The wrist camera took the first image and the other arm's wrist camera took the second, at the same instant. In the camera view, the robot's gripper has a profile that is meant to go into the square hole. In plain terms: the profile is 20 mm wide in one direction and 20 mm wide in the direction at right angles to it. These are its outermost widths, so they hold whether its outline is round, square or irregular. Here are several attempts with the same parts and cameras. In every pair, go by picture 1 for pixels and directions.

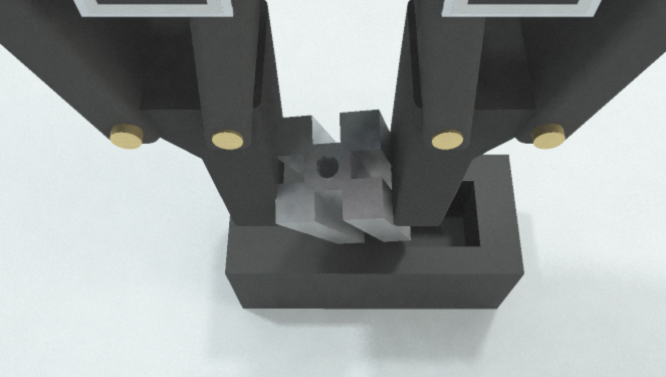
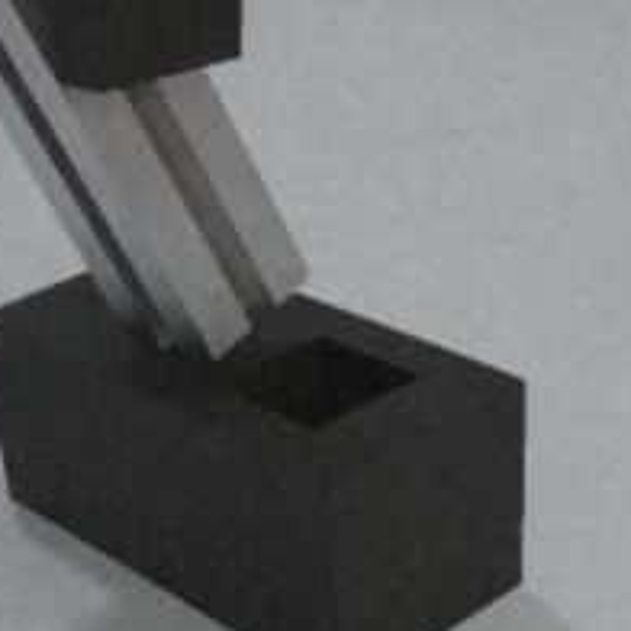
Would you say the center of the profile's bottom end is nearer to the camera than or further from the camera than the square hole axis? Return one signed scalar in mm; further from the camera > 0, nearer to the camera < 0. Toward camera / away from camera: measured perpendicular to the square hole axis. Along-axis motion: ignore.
-4.7
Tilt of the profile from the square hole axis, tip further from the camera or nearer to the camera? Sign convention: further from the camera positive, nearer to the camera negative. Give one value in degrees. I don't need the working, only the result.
20.1
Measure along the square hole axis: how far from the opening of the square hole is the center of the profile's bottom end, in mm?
5.1 mm

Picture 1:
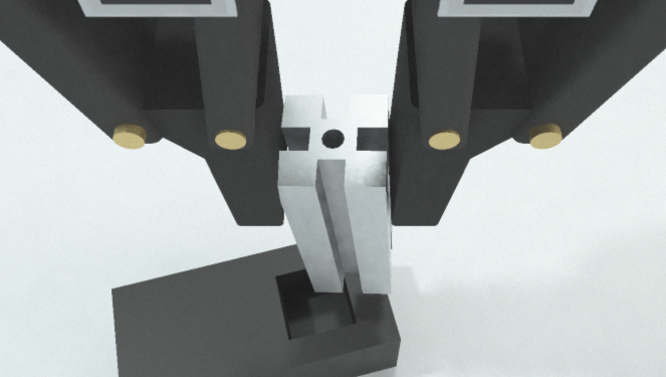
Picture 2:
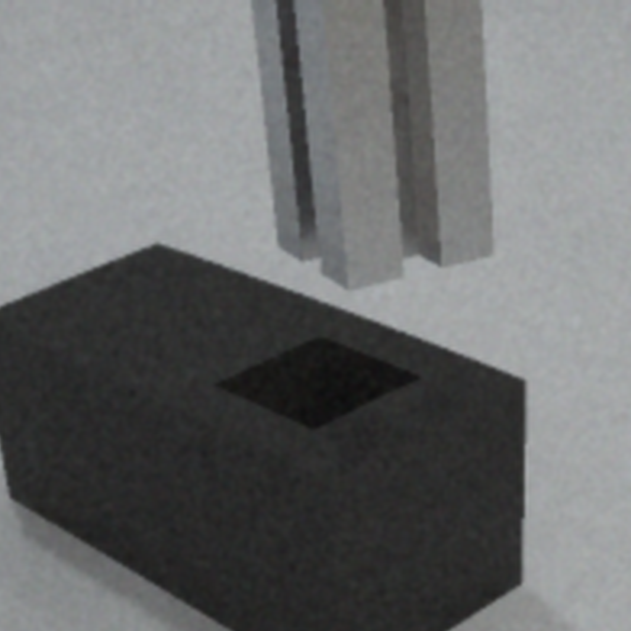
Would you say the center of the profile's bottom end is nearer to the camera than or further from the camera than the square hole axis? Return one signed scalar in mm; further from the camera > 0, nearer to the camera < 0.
2.4
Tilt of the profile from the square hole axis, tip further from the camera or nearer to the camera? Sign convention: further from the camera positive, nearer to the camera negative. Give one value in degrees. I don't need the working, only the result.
0.3
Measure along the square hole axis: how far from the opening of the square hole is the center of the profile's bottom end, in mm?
22.4 mm
